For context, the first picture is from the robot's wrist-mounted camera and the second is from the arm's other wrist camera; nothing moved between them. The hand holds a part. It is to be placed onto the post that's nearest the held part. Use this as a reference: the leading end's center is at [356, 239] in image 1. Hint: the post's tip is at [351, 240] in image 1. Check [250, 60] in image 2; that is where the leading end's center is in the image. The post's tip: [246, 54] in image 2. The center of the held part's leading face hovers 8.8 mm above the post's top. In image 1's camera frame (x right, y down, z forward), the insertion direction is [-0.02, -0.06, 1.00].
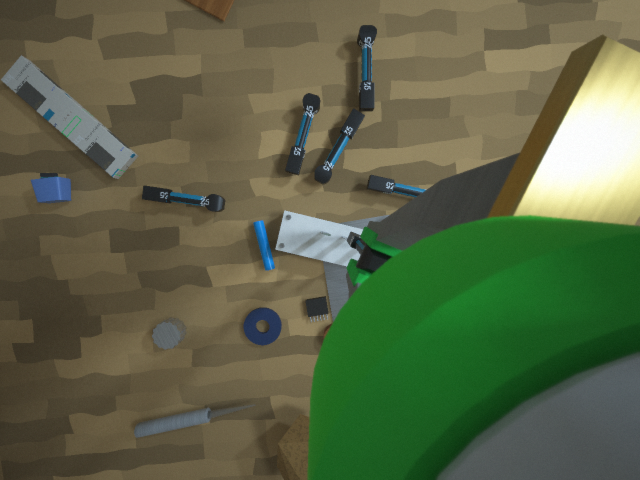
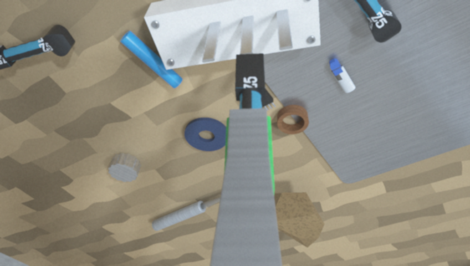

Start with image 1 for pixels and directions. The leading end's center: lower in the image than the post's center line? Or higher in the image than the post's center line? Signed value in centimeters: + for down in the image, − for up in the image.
-0.12
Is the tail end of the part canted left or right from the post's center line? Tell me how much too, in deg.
Left, 1°
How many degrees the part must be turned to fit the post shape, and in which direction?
8° counterclockwise
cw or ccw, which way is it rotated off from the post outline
cw
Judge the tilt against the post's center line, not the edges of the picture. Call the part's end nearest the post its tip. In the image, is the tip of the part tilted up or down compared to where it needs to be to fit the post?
up
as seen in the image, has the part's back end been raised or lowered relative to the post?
it's been lowered.
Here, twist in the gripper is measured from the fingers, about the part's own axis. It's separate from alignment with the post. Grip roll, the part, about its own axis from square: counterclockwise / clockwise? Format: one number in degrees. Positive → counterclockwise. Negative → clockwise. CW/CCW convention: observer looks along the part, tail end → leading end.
0
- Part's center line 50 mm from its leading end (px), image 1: [368, 252]
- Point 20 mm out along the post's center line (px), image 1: [355, 241]
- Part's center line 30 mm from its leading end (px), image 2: [250, 103]
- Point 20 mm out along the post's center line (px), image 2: [245, 76]
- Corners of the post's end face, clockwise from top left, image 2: [239, 54], [252, 51], [253, 54], [240, 57]
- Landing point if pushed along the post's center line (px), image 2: [250, 50]
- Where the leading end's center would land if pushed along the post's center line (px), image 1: [354, 238]
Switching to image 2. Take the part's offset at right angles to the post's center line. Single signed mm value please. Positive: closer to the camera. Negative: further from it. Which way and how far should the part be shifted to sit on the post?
-2.4
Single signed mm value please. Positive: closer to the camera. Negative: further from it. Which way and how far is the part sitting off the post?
2.4
